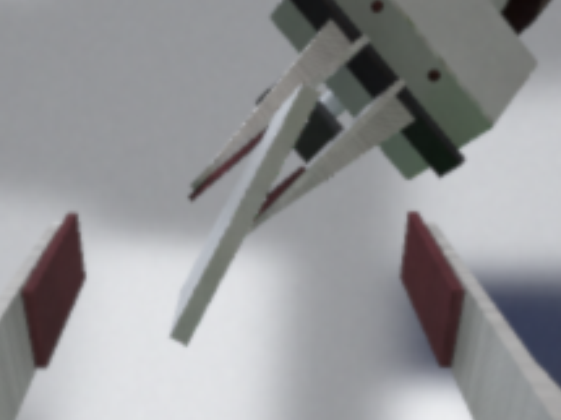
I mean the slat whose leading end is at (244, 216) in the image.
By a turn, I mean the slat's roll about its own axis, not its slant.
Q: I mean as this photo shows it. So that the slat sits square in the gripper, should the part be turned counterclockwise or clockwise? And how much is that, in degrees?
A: Clockwise, 21 deg
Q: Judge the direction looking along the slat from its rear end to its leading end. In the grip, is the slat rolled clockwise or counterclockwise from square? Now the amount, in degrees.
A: Clockwise, 21 deg
